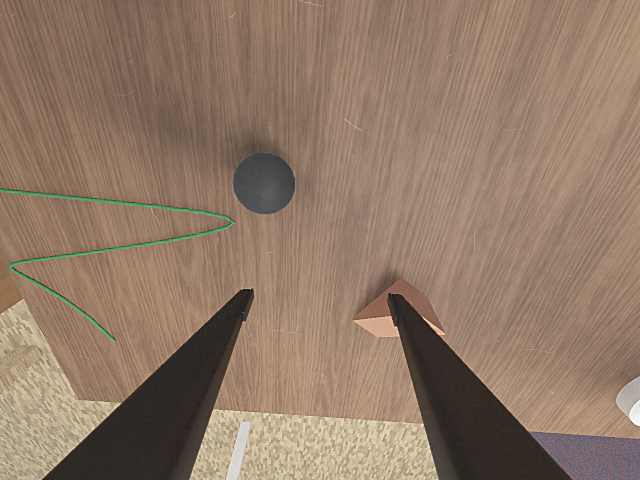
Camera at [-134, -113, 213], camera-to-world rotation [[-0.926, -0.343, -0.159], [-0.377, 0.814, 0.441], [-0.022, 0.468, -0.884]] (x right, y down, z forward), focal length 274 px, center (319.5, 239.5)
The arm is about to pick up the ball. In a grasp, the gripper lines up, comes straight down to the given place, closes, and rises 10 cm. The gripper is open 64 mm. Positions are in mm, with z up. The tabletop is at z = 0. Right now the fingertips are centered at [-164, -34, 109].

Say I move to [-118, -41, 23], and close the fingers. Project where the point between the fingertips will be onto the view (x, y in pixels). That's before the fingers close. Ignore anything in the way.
[267, 190]

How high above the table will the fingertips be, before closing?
23 mm

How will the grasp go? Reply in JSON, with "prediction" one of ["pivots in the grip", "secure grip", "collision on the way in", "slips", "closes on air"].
{"prediction": "secure grip"}

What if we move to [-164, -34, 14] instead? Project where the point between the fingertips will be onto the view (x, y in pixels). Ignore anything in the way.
[323, 216]

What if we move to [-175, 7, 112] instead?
[310, 358]

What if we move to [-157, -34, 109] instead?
[307, 289]

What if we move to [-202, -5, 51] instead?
[355, 288]

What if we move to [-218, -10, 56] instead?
[378, 294]

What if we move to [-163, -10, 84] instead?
[305, 296]

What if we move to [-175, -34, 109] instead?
[341, 301]

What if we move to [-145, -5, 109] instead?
[266, 325]
